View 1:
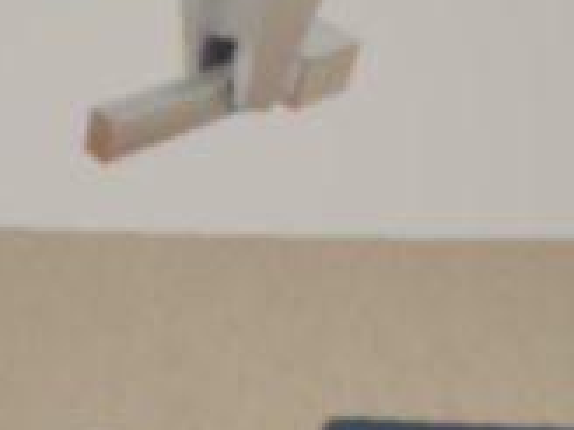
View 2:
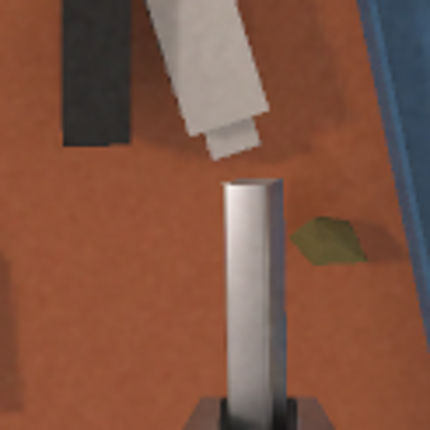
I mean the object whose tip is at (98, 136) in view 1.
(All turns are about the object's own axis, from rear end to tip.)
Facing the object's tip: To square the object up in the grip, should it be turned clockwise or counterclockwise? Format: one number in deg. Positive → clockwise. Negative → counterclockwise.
-16

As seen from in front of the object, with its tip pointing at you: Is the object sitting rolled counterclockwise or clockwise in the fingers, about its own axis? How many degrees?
16° clockwise

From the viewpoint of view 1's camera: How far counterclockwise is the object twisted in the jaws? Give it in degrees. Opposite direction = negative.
-16
